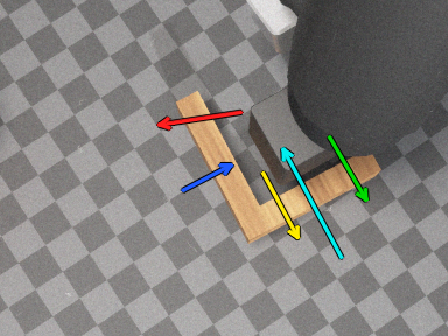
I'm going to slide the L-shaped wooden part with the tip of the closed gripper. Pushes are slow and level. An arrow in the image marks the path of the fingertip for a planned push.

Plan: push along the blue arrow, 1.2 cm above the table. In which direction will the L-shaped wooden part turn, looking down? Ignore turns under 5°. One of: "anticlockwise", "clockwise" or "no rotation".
clockwise

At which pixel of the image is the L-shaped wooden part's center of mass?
(265, 178)

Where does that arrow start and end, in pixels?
From (183, 190) to (231, 165)
